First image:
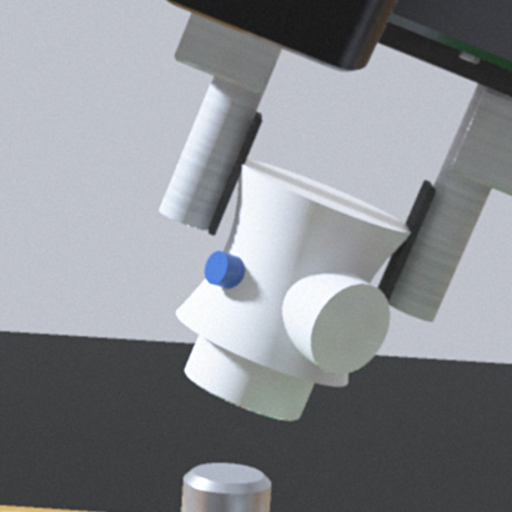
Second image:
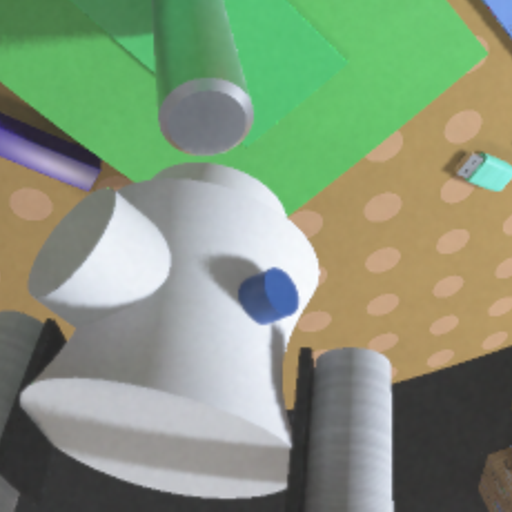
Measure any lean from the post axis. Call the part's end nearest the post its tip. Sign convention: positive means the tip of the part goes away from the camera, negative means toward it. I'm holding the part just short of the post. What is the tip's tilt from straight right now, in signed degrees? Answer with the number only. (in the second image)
-1.9
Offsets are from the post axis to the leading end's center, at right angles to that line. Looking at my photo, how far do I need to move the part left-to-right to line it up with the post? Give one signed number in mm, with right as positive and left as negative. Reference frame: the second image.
+2.2 mm
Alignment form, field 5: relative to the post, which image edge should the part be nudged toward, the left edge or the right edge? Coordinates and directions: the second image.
Right edge
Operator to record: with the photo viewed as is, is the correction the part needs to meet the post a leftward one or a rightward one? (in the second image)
Rightward
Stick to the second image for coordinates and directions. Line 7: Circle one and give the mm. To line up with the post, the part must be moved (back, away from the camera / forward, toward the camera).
Forward, toward the camera, 11.1 mm
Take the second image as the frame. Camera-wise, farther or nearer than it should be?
Farther
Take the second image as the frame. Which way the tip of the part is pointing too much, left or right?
It points too much to the right.
